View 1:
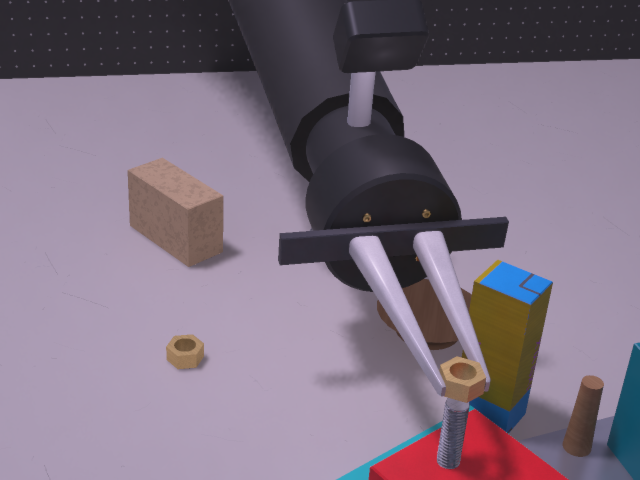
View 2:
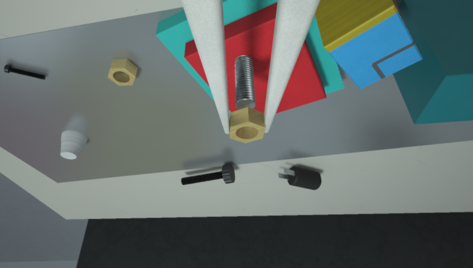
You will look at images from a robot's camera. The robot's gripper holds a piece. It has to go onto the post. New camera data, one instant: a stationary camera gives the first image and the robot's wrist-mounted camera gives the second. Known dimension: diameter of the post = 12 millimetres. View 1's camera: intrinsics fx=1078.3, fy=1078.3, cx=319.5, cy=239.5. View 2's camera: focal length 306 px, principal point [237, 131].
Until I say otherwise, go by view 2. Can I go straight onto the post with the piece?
Yes. It's lined up and straight, so slide it straight on.
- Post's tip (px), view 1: [457, 403]
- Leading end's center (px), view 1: [460, 387]
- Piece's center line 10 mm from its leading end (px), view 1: [463, 371]
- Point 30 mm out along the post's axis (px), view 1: [465, 353]
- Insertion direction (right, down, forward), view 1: [-0.06, 0.84, 0.53]
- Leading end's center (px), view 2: [246, 118]
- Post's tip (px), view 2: [245, 105]
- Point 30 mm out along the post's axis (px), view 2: [247, 148]
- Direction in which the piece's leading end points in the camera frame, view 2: [-0.02, -0.83, 0.56]
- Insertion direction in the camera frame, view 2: [-0.02, -0.83, 0.56]
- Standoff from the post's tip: 0.009 m
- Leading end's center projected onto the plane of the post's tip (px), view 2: [245, 105]
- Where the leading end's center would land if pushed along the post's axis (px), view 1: [457, 403]
